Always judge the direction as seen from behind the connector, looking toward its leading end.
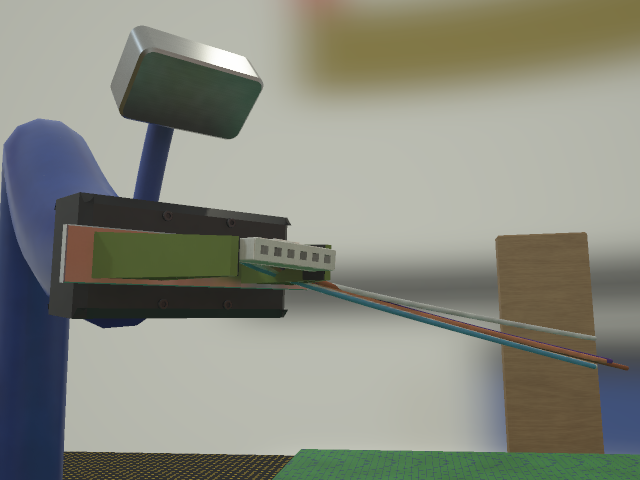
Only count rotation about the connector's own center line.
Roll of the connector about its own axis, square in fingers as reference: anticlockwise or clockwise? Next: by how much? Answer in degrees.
3° anticlockwise
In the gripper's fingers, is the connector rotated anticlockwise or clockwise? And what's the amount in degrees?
3° anticlockwise
